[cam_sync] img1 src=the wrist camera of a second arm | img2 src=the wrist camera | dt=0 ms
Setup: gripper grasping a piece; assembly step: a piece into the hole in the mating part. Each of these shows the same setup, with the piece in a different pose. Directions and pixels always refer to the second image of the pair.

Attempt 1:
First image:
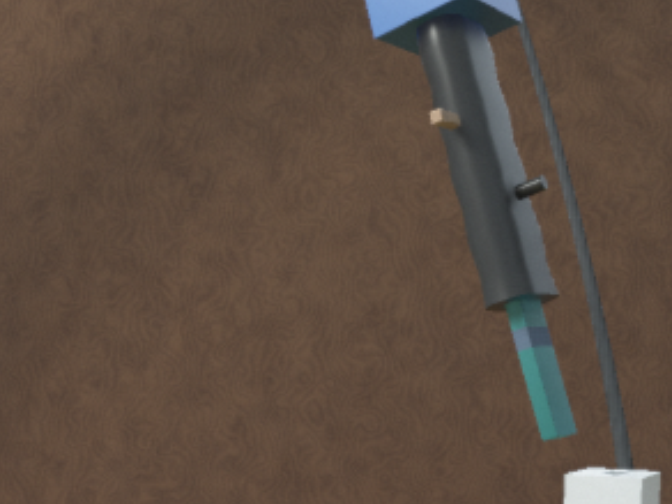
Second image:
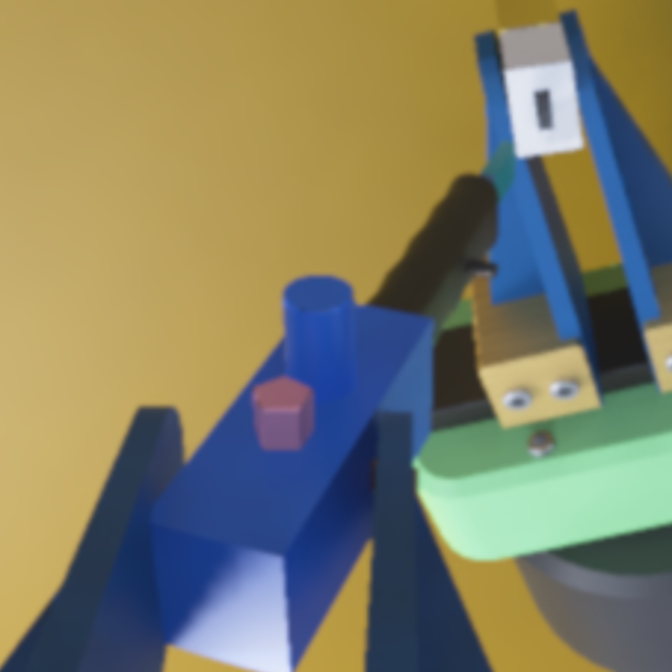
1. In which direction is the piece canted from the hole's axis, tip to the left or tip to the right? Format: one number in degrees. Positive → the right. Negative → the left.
19
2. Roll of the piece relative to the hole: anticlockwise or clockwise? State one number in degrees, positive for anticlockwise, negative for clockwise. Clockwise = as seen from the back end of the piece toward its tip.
-11
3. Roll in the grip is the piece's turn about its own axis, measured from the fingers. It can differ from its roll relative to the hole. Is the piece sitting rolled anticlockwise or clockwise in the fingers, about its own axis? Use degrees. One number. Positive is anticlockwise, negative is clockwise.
0
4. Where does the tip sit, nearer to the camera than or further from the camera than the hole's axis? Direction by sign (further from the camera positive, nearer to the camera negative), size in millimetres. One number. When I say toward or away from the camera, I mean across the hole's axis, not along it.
4.3
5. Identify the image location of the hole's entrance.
(544, 110)
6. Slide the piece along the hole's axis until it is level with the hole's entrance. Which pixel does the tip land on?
(507, 147)
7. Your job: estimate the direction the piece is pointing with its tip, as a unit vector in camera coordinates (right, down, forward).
[0.32, -0.48, 0.82]

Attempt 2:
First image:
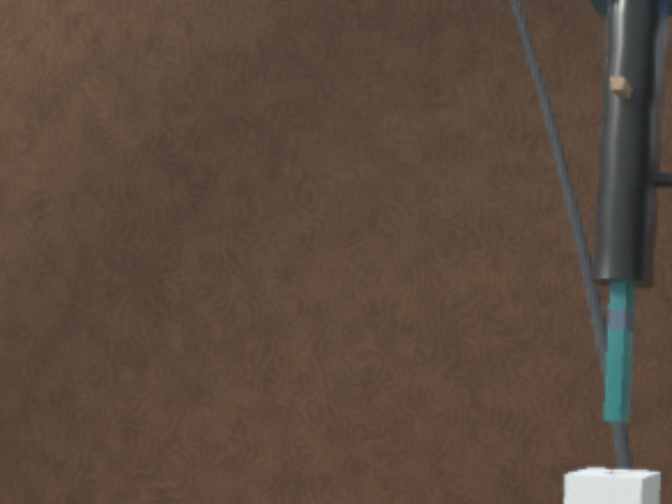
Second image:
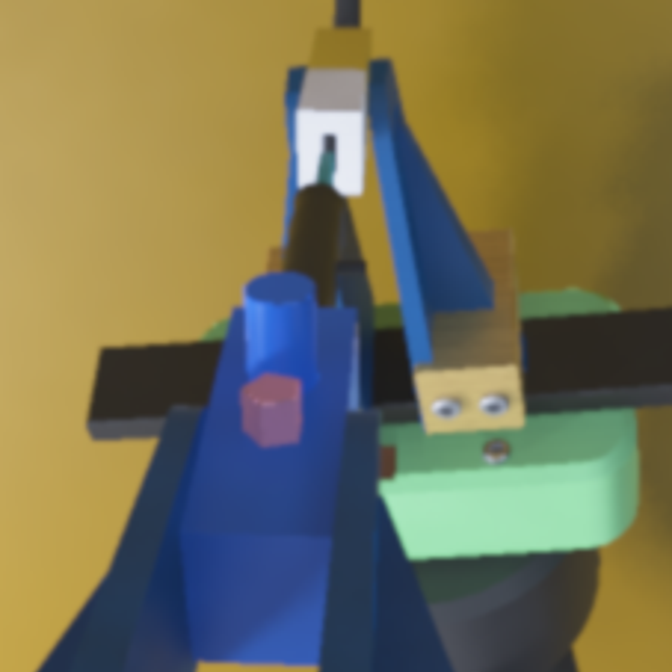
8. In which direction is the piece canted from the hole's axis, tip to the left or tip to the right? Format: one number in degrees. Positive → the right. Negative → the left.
0
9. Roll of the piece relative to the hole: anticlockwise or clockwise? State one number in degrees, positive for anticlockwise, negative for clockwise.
0
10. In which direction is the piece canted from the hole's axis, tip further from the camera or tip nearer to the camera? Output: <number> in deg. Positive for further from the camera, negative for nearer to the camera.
0
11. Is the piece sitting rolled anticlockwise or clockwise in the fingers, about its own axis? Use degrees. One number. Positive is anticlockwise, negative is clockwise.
0
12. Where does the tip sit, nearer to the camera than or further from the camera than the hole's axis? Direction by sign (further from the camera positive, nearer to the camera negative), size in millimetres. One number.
0.0
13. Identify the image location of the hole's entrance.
(329, 153)
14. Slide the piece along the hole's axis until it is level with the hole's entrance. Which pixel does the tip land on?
(329, 153)
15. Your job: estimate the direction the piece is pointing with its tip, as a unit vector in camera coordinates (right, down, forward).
[0.00, -0.46, 0.89]
